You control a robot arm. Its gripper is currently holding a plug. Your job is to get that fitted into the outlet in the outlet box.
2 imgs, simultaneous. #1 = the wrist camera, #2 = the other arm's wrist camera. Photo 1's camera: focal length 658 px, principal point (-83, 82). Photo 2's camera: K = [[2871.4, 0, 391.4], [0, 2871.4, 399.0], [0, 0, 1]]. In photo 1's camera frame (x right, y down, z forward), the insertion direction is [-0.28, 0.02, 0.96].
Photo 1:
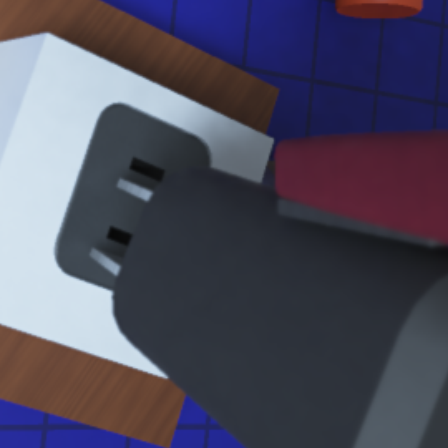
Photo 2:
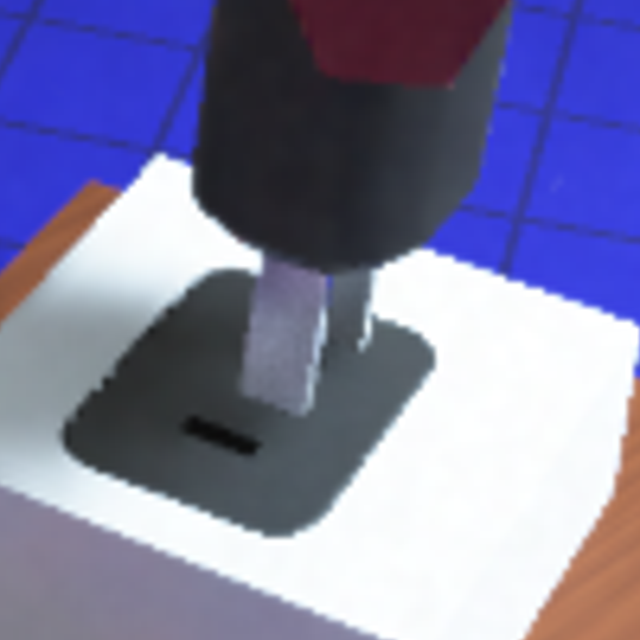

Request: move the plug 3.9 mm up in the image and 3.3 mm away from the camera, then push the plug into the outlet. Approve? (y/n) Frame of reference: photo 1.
No. Swing the plug's back end 7° up in the image and 2° away from the camera, pivoting on its leading end. Then make that move, and slide it straight in.
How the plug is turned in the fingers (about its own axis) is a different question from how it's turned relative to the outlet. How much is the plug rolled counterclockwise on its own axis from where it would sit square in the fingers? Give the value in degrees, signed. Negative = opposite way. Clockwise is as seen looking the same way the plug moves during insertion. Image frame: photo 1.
-21
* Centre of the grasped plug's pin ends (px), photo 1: (119, 221)
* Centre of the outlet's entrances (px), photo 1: (136, 203)
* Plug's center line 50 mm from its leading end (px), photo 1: (377, 371)
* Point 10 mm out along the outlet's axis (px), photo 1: (173, 213)
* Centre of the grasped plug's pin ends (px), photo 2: (303, 370)
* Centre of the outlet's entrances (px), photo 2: (253, 394)
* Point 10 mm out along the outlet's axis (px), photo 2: (258, 308)
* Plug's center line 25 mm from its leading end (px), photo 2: (344, 130)
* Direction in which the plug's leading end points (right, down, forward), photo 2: [-0.16, 0.81, 0.57]
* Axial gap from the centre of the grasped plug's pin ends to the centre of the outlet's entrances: 1.1 mm
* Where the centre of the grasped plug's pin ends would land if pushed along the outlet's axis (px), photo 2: (303, 379)
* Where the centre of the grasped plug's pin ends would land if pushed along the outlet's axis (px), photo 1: (115, 220)
